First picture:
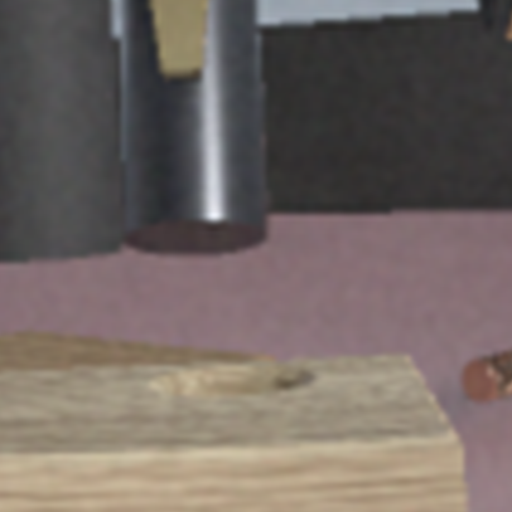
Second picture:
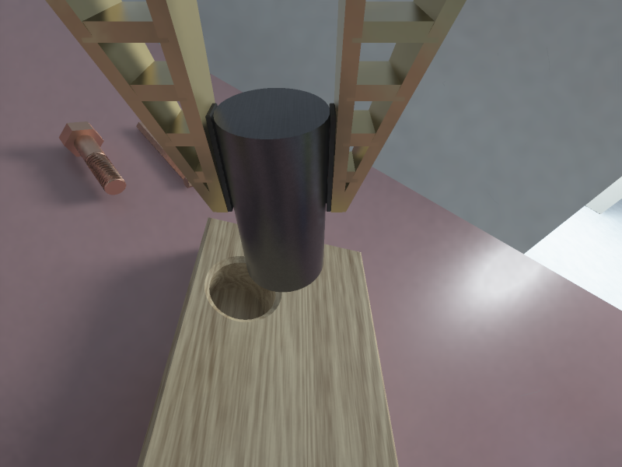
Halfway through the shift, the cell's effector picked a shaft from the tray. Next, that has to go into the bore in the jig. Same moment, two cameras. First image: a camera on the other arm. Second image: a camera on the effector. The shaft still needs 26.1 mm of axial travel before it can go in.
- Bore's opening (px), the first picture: (233, 380)
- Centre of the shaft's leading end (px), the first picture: (195, 239)
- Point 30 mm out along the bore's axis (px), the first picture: (225, 210)
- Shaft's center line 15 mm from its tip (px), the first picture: (193, 154)
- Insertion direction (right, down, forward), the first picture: [0.06, 1.00, 0.03]
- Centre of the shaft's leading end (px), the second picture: (285, 260)
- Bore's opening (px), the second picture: (244, 286)
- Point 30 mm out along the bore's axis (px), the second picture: (263, 235)
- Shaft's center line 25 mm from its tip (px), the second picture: (280, 200)
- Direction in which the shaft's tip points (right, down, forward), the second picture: [0.00, 0.71, 0.71]
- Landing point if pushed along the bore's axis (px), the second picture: (265, 302)
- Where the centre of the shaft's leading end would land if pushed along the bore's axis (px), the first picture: (202, 390)

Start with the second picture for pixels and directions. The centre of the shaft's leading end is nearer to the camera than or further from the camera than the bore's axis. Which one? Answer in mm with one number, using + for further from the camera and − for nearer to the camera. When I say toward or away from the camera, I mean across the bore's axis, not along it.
-3

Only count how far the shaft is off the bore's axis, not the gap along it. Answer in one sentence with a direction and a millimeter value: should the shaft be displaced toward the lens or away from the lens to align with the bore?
It should be displaced 3 mm away from the lens.

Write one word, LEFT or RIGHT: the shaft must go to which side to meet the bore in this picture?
LEFT

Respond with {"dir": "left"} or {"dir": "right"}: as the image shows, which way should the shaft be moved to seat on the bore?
{"dir": "left"}

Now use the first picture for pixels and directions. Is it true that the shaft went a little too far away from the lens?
No

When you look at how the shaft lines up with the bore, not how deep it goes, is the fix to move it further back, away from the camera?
Yes
